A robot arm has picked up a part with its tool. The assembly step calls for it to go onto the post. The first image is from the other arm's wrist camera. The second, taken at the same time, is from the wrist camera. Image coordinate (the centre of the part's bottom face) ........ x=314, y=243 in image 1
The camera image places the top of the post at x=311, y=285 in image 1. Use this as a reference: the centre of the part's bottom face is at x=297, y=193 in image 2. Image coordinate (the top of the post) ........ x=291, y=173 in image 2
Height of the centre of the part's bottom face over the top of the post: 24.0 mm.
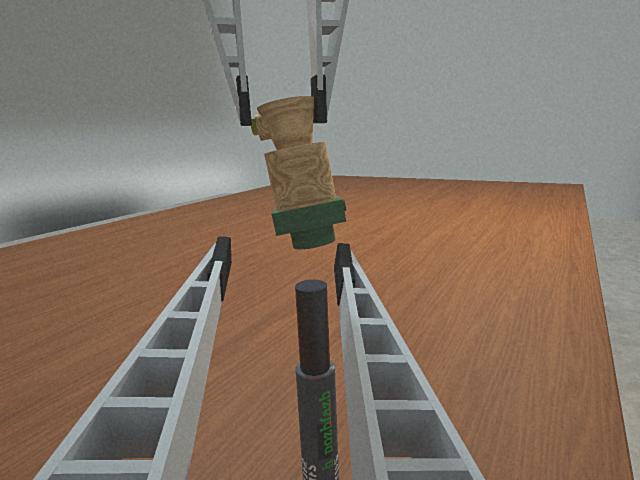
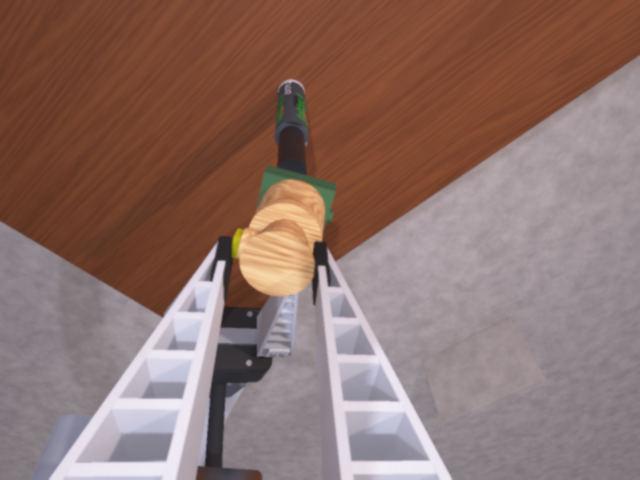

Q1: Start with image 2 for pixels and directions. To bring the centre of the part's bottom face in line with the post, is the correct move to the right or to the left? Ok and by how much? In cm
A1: Left, 0.31 cm
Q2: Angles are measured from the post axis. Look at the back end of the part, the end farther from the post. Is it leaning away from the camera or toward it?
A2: Toward it
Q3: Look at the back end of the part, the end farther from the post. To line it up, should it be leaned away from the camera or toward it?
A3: Away
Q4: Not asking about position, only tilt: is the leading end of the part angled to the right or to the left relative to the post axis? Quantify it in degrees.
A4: Right, 6.8°
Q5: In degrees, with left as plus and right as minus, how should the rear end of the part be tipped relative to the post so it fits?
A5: -6.8°
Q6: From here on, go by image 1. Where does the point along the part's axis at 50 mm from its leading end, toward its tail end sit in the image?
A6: x=295, y=151
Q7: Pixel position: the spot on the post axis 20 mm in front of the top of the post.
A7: x=309, y=251
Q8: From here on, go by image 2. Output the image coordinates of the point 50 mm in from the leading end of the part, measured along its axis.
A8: x=285, y=236
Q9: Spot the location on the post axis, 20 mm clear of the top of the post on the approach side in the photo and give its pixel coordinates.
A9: x=291, y=189
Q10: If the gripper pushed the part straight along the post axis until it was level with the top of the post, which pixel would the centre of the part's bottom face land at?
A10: x=296, y=173
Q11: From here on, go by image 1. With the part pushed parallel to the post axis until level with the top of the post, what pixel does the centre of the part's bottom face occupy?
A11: x=316, y=284
